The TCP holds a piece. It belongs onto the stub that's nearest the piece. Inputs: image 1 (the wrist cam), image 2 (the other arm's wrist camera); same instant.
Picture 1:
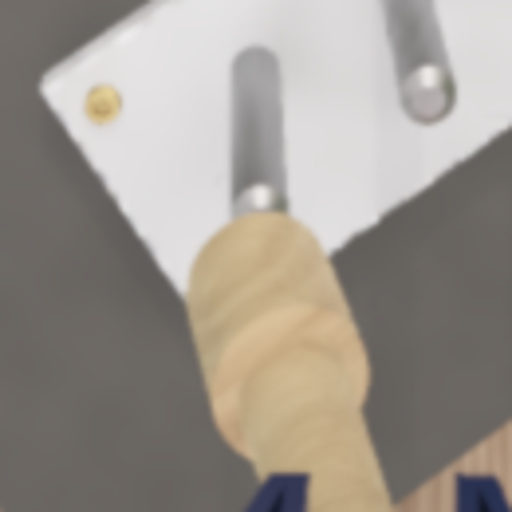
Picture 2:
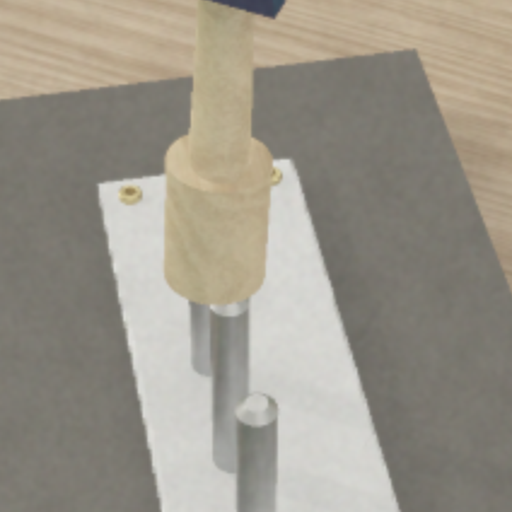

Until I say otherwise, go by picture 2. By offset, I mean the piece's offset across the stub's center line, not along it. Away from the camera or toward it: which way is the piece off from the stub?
away

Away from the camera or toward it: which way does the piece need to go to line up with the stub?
toward

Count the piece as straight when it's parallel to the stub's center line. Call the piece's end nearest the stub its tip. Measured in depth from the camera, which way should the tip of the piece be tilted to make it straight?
Away from the camera

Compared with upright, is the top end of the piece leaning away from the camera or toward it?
away

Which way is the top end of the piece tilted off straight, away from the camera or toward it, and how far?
Away from the camera, 7 degrees

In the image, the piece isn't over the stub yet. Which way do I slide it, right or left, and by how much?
Right, 5.7 mm

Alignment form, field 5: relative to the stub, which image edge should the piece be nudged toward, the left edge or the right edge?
Right edge

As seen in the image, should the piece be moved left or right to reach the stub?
Right

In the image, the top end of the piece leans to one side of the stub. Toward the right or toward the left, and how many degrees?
Toward the right, 3°
